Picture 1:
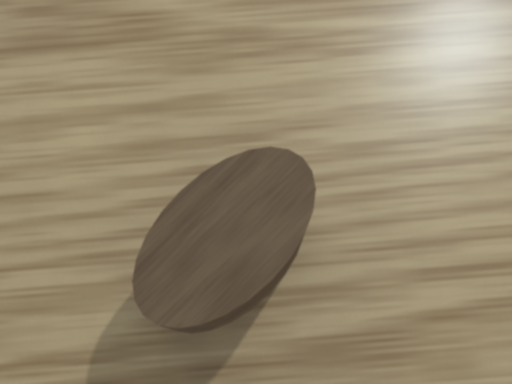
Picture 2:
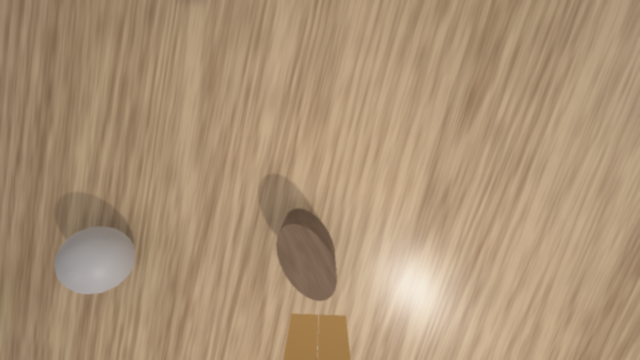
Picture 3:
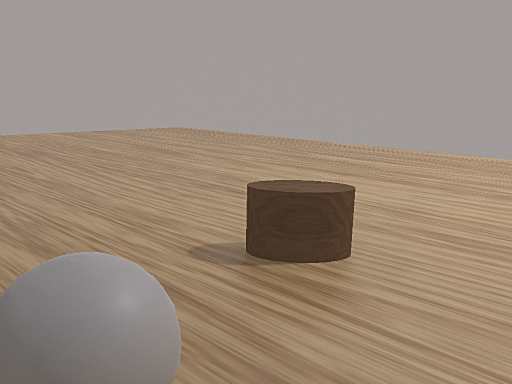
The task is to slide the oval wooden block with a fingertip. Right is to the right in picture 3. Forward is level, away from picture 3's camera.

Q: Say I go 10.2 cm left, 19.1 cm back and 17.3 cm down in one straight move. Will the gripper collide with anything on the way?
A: No.
